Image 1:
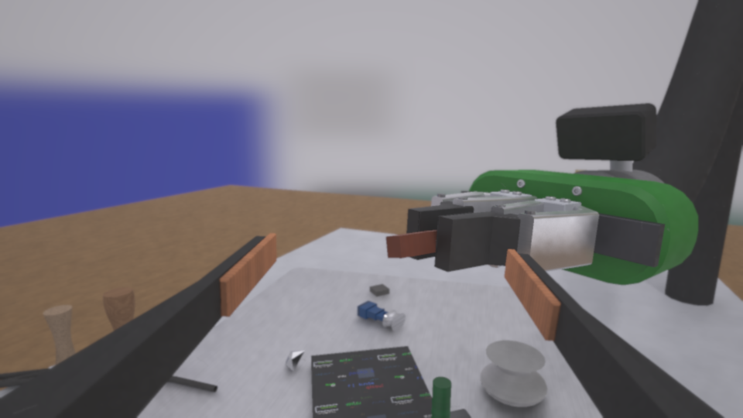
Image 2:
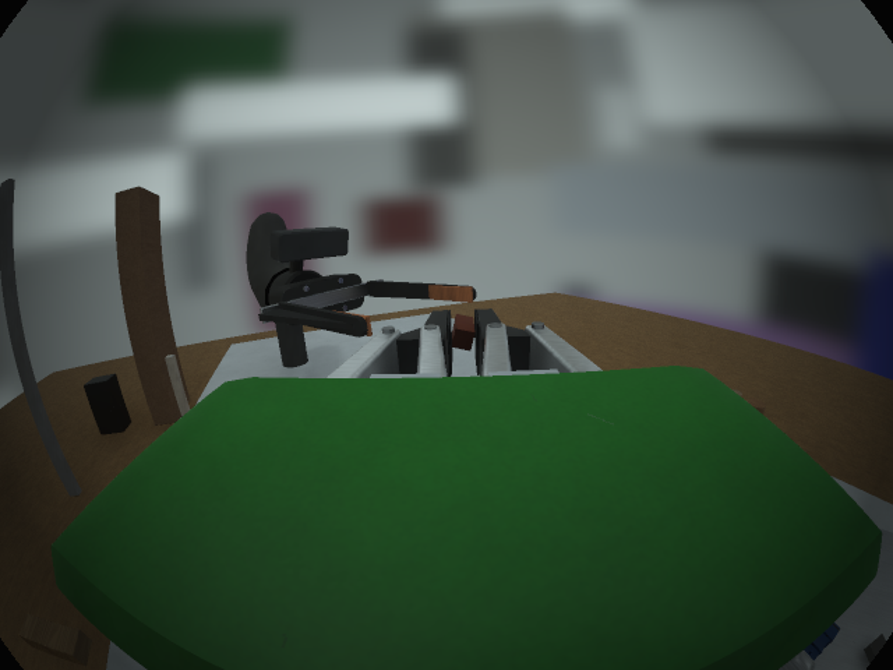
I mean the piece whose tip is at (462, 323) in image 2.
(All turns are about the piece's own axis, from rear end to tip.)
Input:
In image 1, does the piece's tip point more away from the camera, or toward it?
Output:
Toward
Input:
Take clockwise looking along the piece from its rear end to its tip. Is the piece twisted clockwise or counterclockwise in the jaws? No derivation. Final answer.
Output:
Clockwise
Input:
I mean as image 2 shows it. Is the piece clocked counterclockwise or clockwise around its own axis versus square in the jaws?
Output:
Clockwise
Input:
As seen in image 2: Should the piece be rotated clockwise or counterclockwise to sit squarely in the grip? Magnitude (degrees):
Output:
Counterclockwise, 14.0°
